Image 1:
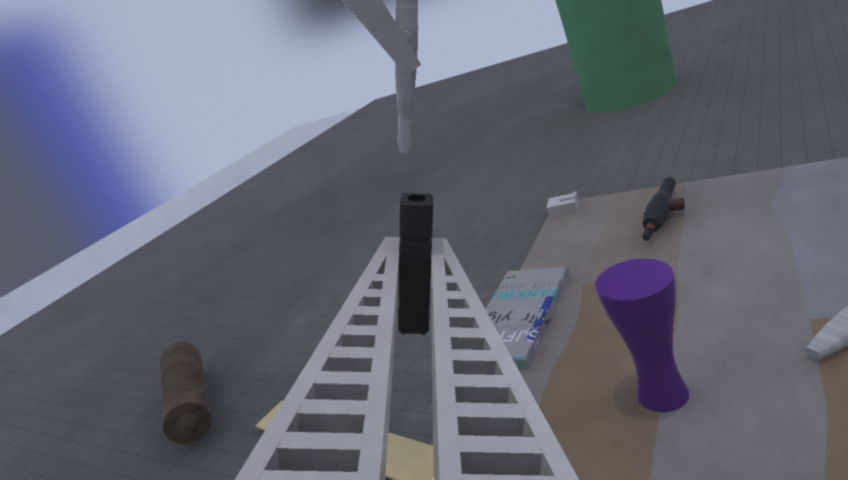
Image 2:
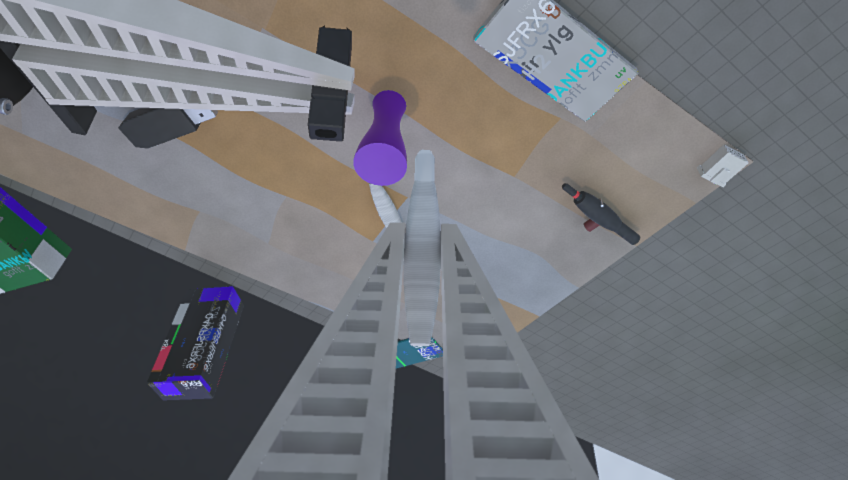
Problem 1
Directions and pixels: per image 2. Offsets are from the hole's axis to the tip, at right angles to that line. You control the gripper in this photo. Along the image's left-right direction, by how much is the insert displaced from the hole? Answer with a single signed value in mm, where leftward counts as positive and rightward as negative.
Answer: -28.3 mm
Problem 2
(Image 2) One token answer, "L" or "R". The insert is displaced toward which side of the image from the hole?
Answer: R
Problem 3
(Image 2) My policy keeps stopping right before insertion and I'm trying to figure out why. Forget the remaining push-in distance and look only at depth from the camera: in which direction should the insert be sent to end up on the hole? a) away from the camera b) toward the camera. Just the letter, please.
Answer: a
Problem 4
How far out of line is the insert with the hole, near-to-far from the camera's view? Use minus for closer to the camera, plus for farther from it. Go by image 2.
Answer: -4.3 mm
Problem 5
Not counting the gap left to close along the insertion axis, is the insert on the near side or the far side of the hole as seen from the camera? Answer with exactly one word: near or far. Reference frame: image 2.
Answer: near
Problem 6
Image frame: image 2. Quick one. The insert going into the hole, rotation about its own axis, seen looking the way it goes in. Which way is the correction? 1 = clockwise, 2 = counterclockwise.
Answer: 1
